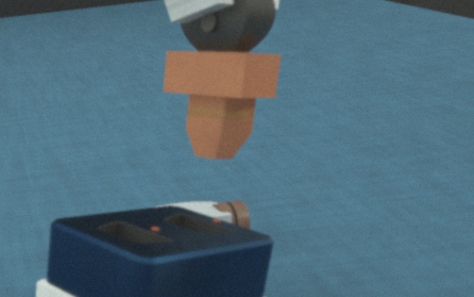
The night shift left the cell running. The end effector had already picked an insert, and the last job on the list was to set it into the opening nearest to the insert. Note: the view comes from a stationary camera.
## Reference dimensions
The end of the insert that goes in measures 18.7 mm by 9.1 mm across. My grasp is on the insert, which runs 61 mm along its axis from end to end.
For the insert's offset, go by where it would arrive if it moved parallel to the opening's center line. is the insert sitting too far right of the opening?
yes

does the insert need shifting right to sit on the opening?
no

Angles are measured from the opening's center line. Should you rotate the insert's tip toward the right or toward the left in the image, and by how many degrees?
Toward the left, 3°

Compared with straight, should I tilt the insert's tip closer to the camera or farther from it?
Farther from the camera.

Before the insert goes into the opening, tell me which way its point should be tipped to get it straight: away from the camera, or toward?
Away
